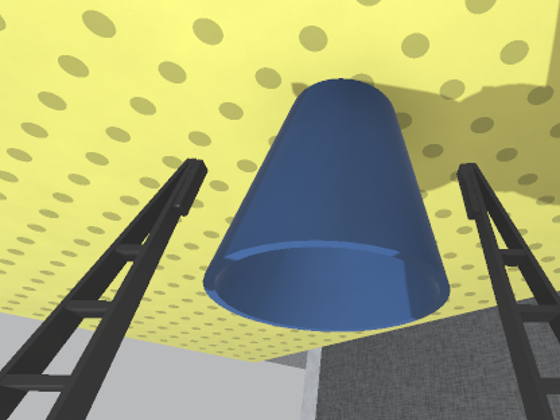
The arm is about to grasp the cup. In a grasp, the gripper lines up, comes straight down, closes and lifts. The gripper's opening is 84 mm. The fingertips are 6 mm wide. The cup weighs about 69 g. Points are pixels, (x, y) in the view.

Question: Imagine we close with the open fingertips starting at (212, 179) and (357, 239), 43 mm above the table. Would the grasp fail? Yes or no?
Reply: Yes
